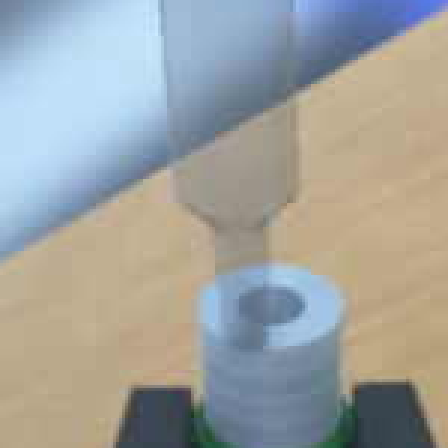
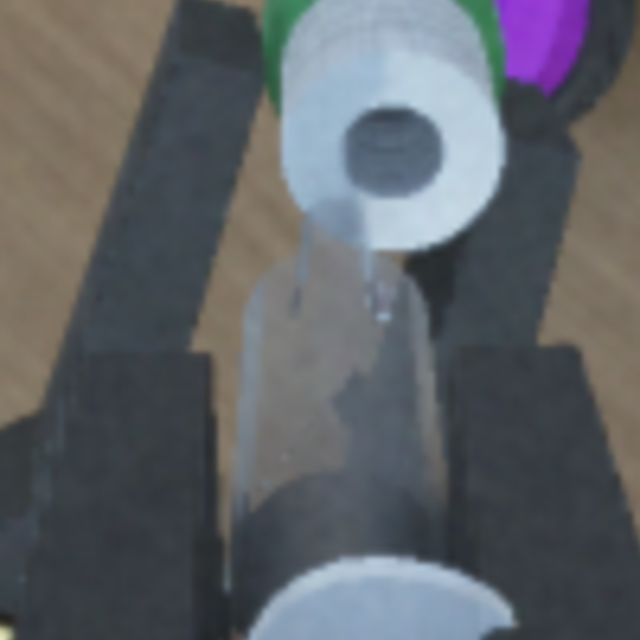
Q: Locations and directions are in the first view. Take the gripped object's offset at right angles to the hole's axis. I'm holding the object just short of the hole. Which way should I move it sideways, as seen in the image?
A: Right.
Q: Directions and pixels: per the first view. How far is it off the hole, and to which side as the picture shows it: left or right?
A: 2.3 mm to the left
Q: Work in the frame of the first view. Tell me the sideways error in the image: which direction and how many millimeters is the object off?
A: Left, 2.3 mm
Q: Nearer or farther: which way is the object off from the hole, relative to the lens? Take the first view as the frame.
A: Nearer
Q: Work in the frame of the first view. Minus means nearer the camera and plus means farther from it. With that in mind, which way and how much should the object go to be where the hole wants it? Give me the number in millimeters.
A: +6.0 mm
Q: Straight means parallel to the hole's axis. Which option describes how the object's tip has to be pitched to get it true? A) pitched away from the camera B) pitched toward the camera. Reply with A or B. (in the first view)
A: A
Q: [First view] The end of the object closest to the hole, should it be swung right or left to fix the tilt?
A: It should be swung left.
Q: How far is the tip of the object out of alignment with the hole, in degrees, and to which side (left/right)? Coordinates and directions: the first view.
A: 2 degrees, right
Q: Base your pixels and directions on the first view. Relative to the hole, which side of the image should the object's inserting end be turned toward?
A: Left
